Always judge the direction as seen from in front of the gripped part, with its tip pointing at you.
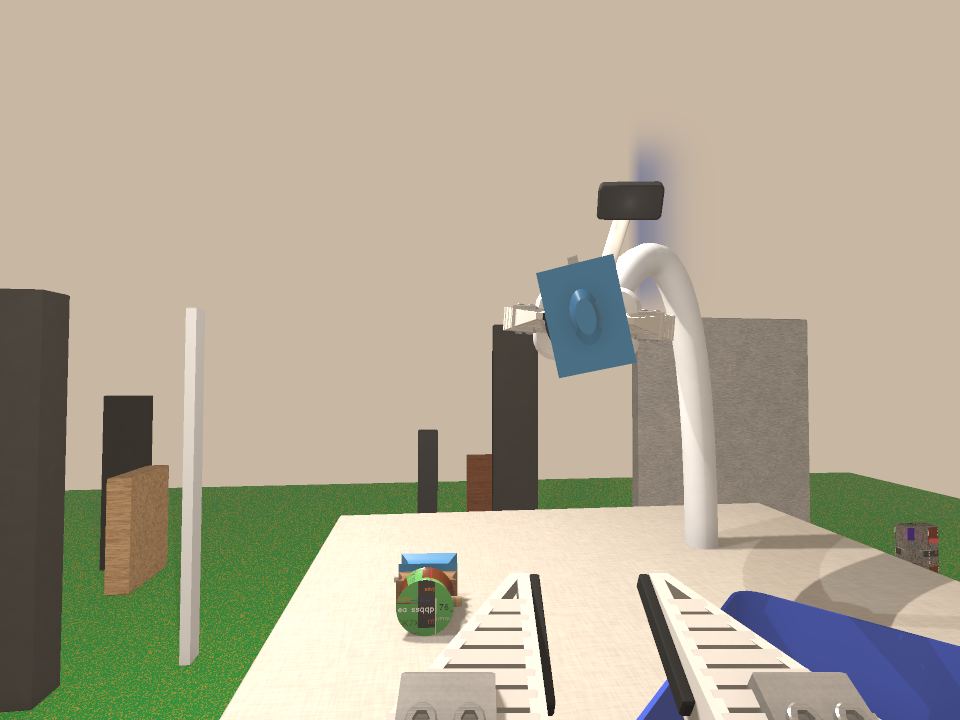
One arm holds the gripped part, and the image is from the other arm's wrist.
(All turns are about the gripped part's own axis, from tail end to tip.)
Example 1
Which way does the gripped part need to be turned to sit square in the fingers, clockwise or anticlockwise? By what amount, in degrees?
Clockwise, 16°

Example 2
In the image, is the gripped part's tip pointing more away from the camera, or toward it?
Toward

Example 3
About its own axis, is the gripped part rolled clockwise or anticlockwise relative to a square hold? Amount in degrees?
Anticlockwise, 16°
